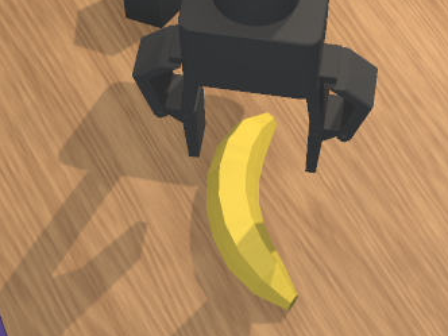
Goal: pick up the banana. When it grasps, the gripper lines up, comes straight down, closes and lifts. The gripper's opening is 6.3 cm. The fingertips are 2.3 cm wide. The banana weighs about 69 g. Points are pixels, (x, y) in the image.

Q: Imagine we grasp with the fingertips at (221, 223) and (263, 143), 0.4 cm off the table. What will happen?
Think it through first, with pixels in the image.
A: Way in: a finger hits the banana at (221, 205).
Answer: A finger hits the banana on the way in.
